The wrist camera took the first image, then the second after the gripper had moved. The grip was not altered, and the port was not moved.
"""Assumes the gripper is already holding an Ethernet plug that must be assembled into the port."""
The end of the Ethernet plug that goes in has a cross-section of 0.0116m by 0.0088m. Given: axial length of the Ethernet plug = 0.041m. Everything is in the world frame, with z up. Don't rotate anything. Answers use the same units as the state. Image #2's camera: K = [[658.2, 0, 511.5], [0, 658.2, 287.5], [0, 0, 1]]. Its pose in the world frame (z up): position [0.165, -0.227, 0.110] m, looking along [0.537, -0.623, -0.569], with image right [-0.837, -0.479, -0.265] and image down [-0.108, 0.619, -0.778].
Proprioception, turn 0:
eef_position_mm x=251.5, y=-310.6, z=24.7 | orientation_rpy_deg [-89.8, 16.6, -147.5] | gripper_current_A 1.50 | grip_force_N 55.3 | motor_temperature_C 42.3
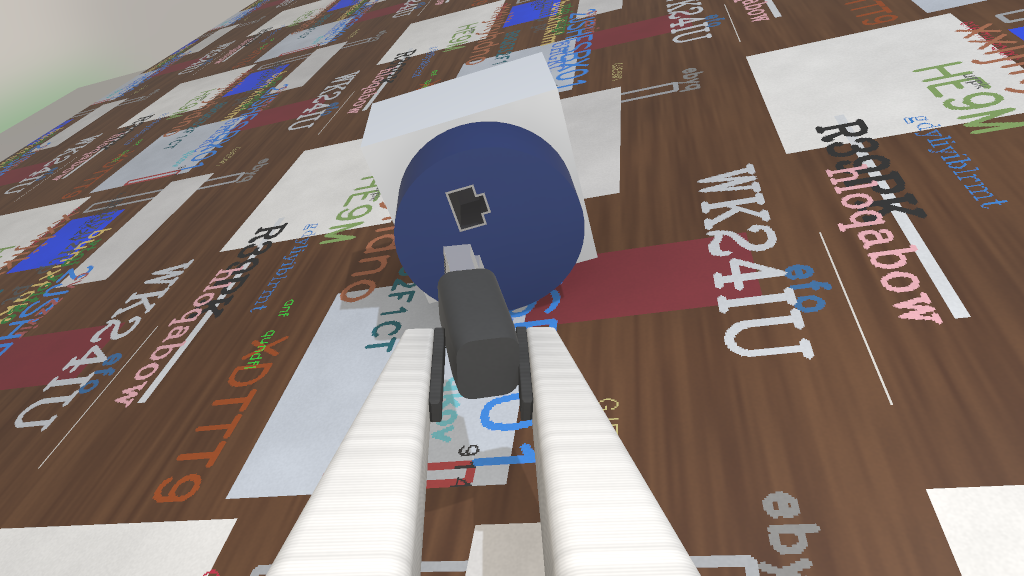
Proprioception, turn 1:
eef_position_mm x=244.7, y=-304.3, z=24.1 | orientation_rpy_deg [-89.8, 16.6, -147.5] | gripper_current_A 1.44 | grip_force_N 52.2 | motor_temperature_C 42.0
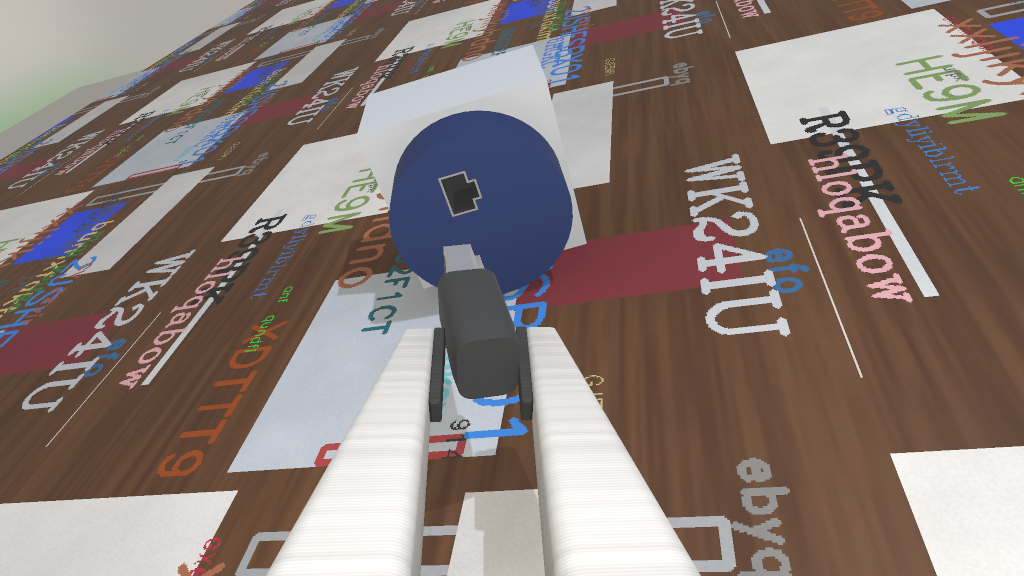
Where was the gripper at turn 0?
x=251.5, y=-310.6, z=24.7
